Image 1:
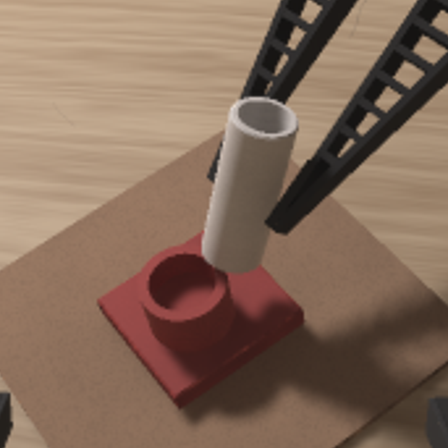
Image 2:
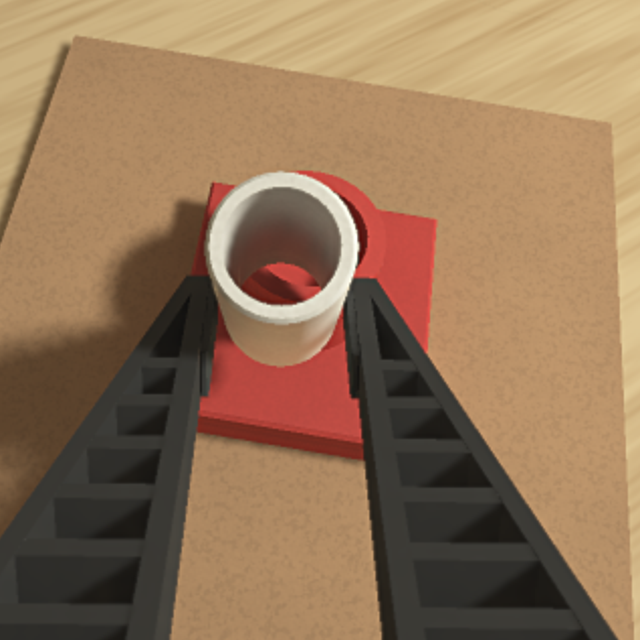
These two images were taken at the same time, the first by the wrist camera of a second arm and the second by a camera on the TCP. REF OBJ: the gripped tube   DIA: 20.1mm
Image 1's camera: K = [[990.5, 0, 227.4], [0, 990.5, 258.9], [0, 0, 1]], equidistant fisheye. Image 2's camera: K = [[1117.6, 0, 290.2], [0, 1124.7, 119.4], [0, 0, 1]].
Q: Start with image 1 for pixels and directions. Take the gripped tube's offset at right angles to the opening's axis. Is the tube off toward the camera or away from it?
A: away
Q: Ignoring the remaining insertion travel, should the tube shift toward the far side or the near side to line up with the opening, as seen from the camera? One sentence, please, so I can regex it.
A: It should shift toward the near side.
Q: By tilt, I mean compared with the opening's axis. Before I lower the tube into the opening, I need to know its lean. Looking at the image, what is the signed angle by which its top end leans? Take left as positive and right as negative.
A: -18°
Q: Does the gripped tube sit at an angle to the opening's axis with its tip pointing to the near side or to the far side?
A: near side
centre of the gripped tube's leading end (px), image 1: (232, 250)
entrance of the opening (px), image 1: (182, 281)
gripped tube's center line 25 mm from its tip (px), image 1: (246, 191)
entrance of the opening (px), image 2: (309, 234)
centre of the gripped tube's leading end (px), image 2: (280, 307)
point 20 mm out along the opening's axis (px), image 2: (320, 173)
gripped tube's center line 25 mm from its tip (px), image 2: (281, 283)
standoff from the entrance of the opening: 3.6 mm
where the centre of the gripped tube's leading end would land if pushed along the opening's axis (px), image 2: (279, 317)
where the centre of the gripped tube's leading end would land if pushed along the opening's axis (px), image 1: (233, 257)
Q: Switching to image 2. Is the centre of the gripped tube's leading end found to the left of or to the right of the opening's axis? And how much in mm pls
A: 3.0 mm left
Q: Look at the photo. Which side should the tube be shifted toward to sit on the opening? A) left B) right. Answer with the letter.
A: B
